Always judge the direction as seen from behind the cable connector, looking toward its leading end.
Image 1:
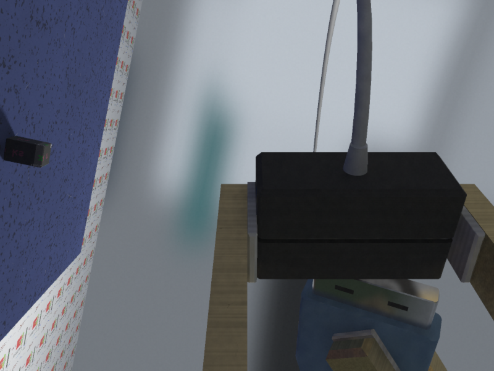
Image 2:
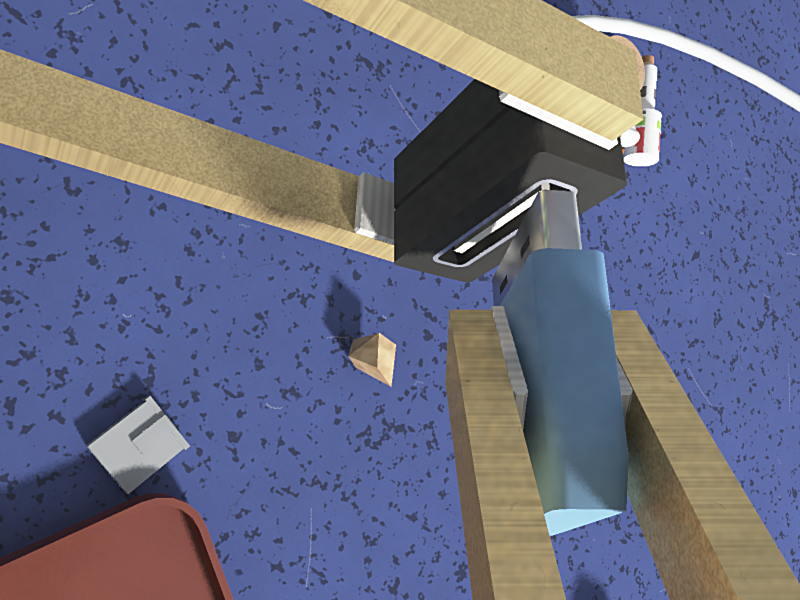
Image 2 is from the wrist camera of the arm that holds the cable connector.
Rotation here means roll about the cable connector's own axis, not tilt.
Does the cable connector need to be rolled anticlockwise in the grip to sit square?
Yes
